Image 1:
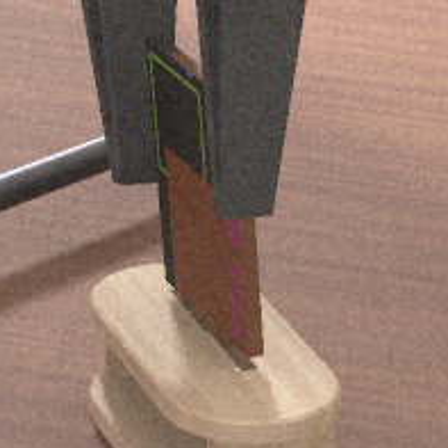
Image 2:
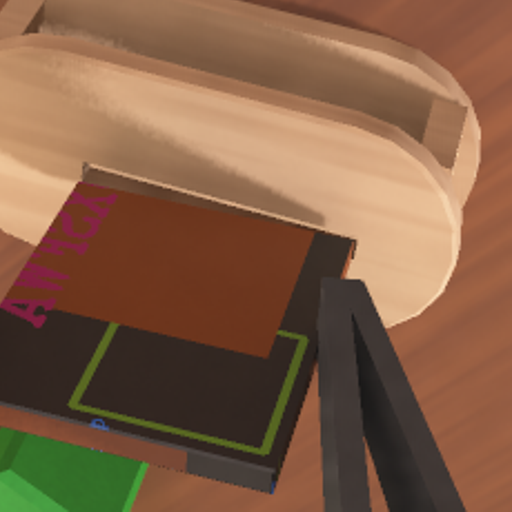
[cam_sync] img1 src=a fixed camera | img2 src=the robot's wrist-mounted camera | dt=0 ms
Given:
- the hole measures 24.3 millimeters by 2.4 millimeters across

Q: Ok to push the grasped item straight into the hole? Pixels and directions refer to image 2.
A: Not yet. Tilt the grasped item's tail end 5.4 degrees farther from the camera, pivoting on its leading end. Twist it 4.0 degrees clockwise, as seen from its tail end. Then guide it straight in.
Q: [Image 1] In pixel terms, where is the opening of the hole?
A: (213, 328)
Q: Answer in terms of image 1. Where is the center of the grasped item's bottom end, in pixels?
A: (213, 317)
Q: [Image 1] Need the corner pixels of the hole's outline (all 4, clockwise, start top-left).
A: (169, 289), (187, 287), (258, 368), (239, 371)
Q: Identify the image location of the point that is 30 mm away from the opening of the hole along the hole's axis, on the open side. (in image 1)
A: (218, 92)
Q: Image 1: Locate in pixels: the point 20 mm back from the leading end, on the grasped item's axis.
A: (202, 164)
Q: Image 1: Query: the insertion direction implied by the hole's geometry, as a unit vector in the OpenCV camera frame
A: [-0.08, 0.88, 0.47]
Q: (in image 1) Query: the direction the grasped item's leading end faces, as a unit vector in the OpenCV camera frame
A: [0.00, 0.86, 0.52]
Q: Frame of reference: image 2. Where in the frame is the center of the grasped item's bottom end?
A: (212, 219)
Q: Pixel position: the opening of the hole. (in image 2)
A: (216, 209)
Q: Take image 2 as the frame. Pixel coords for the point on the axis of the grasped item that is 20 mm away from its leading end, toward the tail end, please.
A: (150, 348)
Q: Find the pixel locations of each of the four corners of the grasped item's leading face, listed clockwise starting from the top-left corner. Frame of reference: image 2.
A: (78, 180), (354, 238), (351, 260), (77, 201)
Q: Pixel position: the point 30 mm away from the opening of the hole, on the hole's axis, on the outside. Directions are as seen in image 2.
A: (116, 444)
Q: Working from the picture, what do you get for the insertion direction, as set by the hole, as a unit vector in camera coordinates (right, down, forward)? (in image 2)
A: [0.30, -0.40, 0.87]
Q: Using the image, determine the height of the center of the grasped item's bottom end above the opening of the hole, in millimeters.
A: 1.4
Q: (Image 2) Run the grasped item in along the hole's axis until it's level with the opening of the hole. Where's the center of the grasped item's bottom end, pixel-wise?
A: (216, 210)
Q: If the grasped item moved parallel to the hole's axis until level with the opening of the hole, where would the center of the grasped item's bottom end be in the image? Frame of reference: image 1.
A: (213, 328)
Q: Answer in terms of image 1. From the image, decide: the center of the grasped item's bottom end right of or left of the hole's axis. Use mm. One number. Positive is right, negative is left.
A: +0.1
